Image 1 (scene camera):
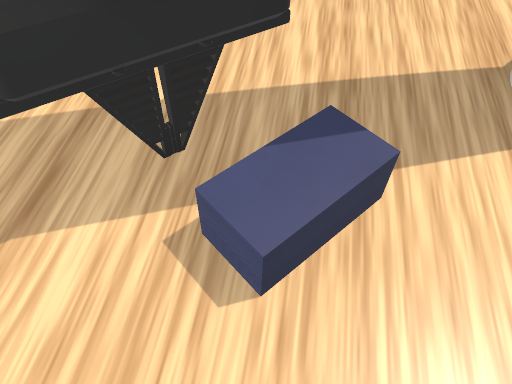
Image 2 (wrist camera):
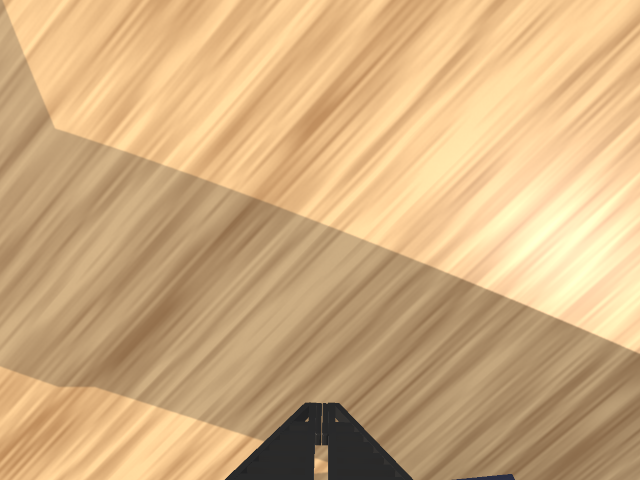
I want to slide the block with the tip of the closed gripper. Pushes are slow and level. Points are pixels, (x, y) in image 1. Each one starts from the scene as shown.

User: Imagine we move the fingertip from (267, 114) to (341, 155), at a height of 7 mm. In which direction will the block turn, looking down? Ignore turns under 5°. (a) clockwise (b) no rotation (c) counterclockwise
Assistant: a

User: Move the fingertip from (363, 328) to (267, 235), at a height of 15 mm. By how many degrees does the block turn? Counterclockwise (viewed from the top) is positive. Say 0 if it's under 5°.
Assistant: -17

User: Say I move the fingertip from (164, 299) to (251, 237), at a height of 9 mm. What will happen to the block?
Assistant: It slides along with almost no turn.

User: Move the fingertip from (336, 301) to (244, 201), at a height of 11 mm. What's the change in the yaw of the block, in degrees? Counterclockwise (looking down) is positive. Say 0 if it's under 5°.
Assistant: -35

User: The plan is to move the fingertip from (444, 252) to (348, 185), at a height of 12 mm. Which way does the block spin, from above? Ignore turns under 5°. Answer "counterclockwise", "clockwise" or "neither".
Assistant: counterclockwise

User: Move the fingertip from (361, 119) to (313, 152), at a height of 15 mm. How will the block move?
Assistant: It slides, and turns counterclockwise by about 15° (seen from above).

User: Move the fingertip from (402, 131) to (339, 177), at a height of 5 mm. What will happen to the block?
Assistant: It slides along with almost no turn.

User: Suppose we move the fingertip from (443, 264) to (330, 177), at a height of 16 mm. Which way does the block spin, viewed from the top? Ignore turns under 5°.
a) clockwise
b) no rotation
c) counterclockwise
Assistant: c

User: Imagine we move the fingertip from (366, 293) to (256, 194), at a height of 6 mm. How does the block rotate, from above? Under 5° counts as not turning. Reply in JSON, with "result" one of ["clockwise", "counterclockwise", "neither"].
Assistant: {"result": "clockwise"}

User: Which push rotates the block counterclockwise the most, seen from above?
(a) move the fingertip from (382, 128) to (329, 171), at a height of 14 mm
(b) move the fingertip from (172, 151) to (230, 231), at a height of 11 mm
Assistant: (b)
